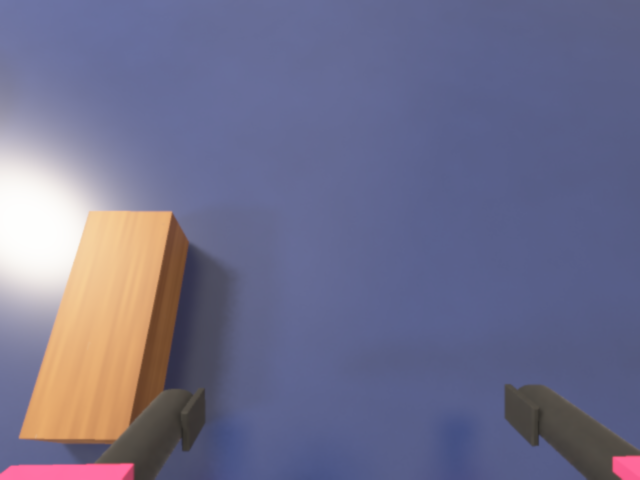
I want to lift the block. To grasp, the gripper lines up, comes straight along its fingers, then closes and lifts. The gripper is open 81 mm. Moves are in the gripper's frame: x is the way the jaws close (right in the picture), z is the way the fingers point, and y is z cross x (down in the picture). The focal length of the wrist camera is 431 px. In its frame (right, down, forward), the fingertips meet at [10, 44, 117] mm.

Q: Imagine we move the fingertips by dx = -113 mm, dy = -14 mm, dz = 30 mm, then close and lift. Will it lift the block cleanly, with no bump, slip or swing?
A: No.
